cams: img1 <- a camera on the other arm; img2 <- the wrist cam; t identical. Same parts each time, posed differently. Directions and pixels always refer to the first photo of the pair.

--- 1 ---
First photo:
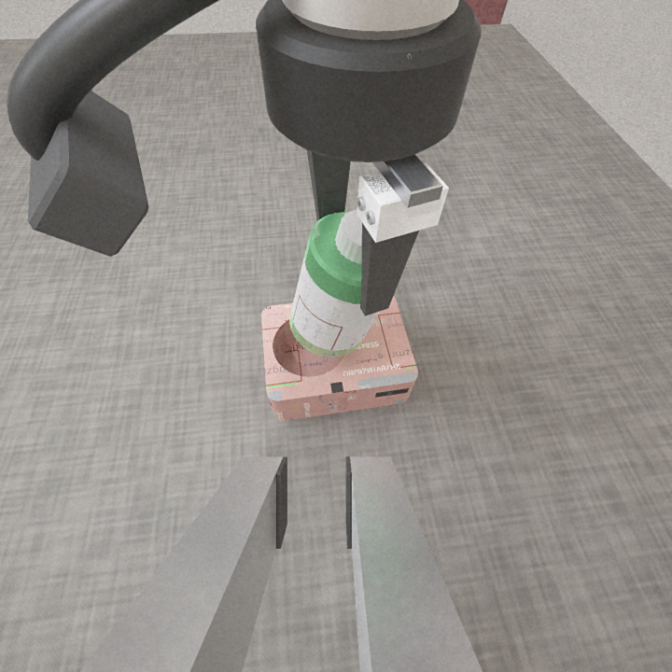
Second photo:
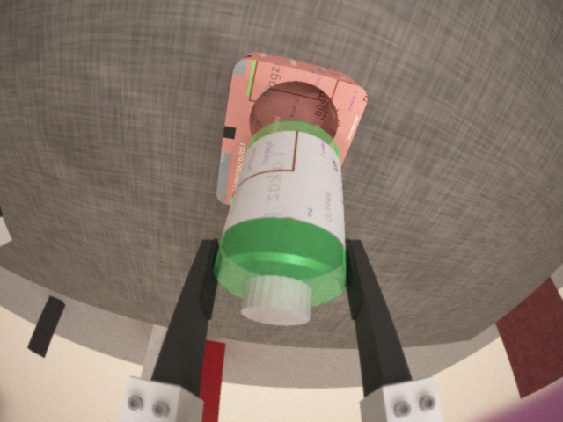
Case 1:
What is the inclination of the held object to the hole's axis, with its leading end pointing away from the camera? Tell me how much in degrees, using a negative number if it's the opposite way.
2.0

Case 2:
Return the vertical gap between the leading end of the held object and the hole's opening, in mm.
18 mm

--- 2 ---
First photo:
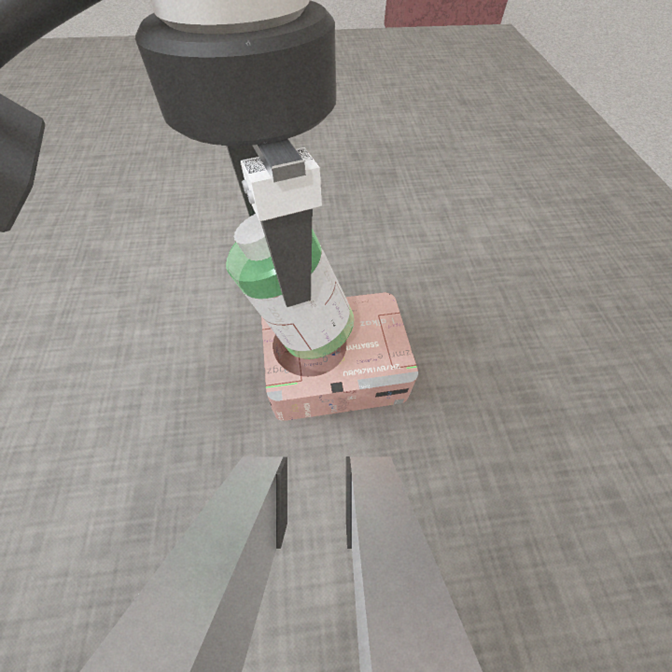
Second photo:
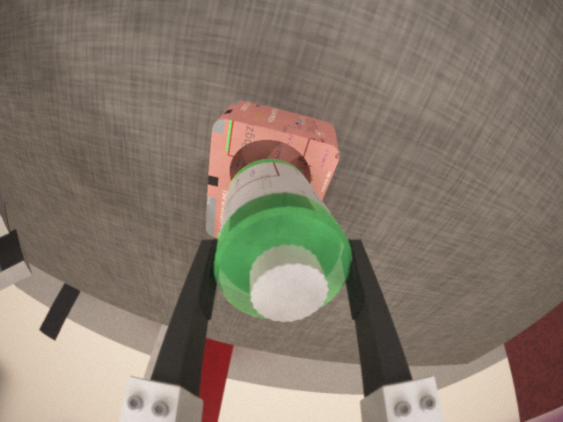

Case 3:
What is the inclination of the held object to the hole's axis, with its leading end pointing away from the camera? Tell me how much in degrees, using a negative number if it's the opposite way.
-7.5

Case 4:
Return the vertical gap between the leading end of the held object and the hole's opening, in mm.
13 mm

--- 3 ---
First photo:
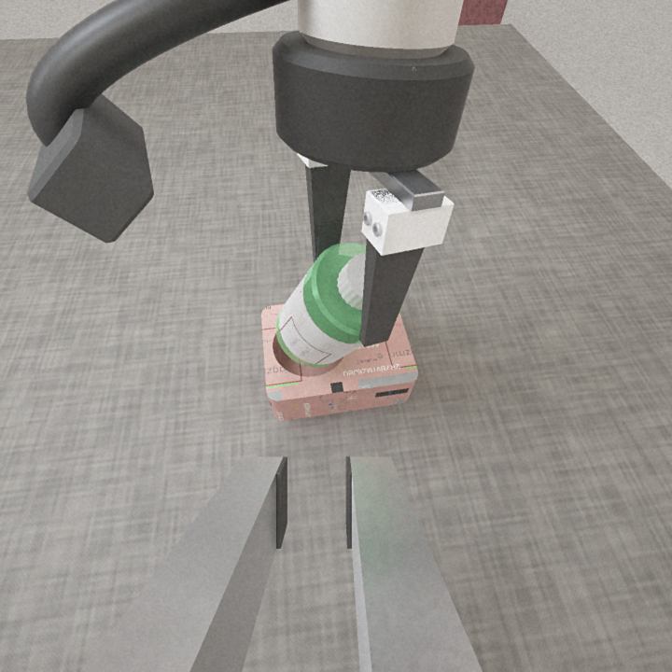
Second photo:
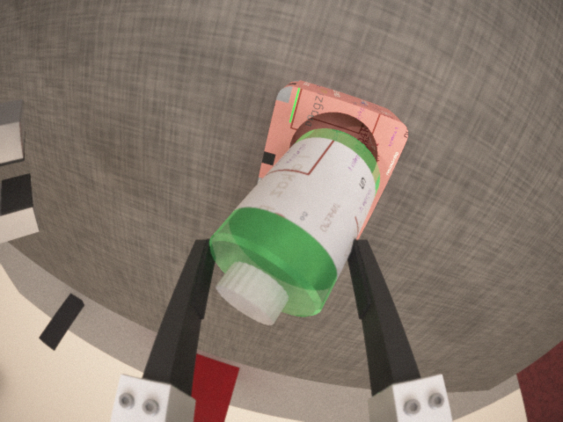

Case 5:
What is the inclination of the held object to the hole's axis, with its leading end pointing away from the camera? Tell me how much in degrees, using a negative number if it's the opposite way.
16.8

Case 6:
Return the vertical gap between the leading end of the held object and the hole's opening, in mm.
13 mm

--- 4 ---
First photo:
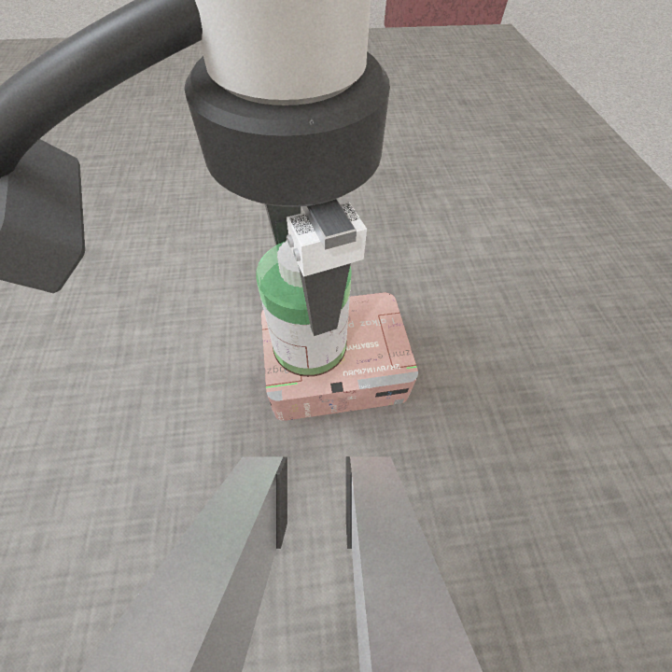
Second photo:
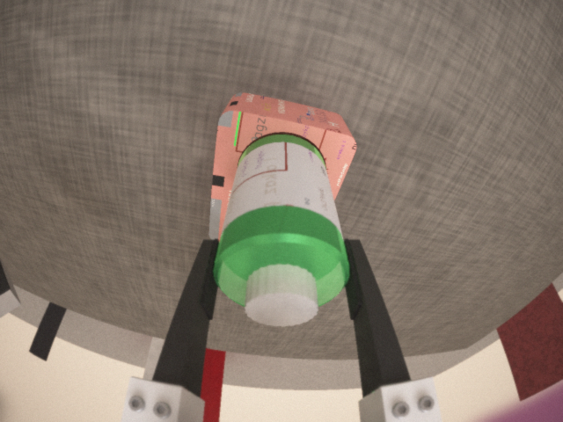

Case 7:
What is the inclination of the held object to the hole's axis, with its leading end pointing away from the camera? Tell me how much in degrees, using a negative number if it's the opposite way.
0.0

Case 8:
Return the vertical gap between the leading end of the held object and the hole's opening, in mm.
0 mm

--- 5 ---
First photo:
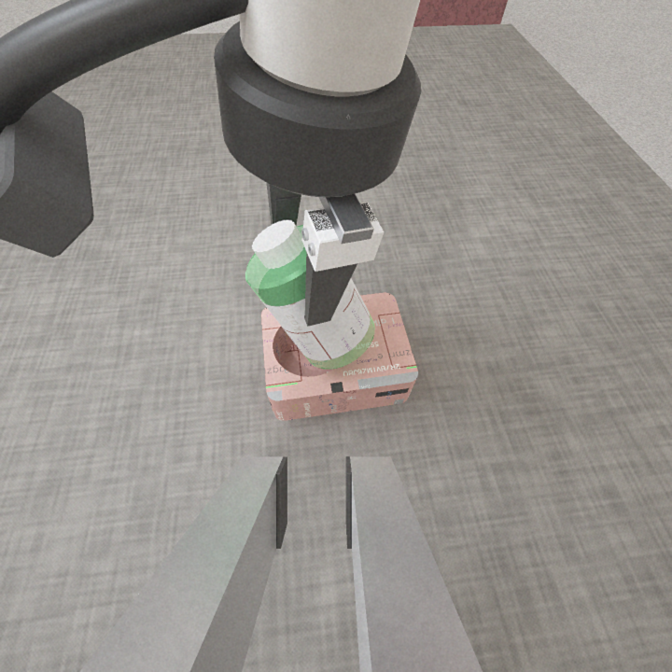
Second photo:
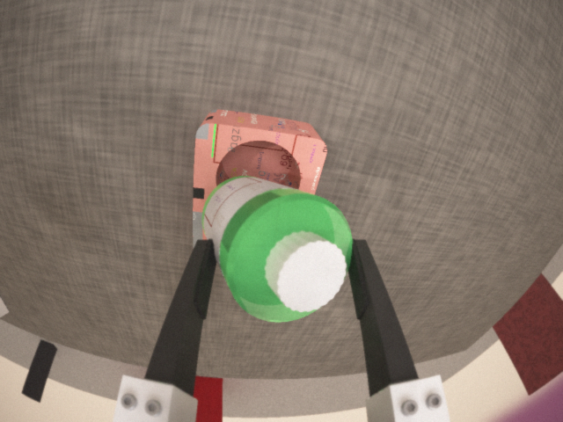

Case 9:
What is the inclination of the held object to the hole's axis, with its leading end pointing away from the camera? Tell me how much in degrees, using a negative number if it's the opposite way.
-11.5

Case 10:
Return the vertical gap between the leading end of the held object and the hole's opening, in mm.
12 mm
